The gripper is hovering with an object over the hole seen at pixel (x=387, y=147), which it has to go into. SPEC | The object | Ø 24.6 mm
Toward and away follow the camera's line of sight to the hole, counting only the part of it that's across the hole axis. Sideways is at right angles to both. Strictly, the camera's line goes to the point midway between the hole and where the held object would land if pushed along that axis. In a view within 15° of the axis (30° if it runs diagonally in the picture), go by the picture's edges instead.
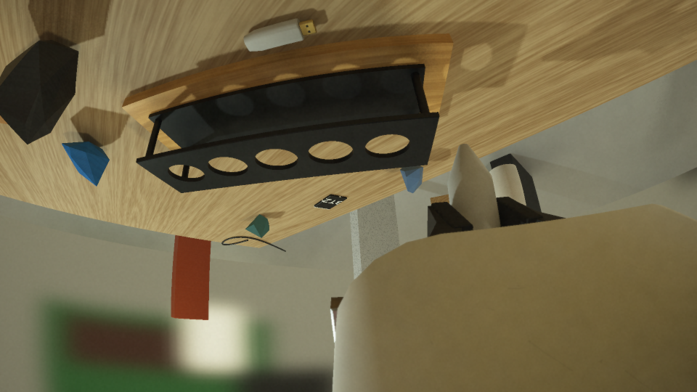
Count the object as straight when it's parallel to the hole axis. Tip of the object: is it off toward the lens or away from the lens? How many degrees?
Away from the lens, 6°
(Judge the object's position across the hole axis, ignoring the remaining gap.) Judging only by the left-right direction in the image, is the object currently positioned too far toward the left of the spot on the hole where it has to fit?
No
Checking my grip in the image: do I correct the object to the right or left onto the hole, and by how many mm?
Left, 42 mm
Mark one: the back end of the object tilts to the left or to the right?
left
